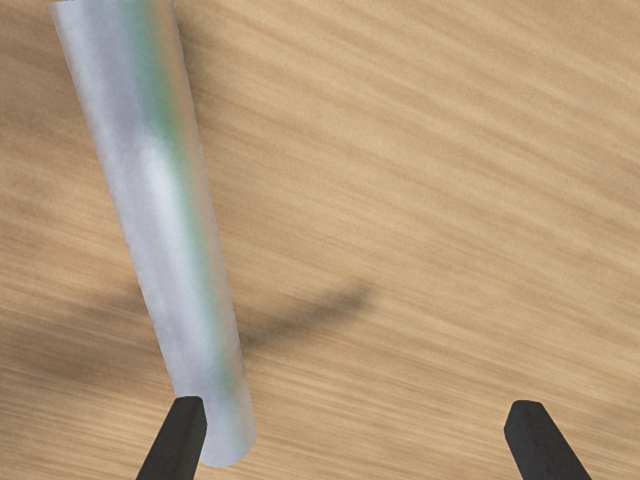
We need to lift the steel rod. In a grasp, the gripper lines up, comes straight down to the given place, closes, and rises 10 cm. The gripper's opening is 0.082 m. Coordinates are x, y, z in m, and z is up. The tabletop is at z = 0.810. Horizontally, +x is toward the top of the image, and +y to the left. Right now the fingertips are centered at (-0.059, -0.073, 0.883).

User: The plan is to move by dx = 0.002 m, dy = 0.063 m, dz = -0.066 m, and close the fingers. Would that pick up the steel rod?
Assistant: Yes

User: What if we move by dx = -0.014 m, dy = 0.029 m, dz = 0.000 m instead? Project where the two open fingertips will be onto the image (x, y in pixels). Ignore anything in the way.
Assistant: (113, 444) and (397, 448)

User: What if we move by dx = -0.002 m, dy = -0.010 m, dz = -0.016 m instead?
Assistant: (251, 370) and (518, 374)

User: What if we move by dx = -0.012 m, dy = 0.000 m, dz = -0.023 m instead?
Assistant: (227, 375) and (472, 378)
